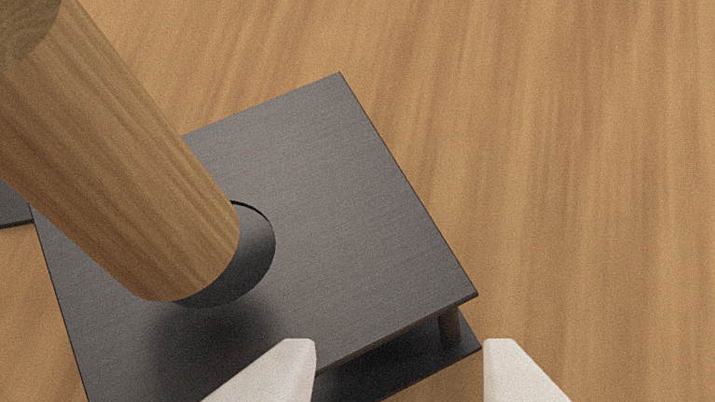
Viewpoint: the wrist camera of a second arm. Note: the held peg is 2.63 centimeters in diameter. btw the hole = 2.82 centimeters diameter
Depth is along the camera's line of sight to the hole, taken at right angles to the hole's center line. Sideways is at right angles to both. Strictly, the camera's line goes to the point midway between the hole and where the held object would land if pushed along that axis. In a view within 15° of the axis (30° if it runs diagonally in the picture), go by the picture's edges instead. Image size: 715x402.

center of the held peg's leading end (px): (177, 241)
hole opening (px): (212, 251)
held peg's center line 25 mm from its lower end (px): (117, 177)
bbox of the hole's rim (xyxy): [148, 200, 275, 308]
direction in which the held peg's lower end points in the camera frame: [0.14, 0.51, 0.85]
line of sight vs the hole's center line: 36.0 degrees
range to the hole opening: 20.9 cm
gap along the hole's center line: 16.8 mm
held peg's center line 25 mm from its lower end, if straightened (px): (135, 167)
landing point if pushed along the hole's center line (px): (200, 283)
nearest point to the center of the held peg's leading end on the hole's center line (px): (190, 209)
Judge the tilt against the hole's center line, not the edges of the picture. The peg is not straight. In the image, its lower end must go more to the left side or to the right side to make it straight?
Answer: left
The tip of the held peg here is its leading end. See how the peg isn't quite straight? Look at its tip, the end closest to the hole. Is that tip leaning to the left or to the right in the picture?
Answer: Right
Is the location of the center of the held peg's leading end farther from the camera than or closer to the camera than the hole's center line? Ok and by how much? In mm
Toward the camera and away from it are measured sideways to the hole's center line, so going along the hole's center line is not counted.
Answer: 6.0 mm closer
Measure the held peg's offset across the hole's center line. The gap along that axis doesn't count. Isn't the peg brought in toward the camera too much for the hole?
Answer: Yes
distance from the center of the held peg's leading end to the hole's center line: 8.0 mm
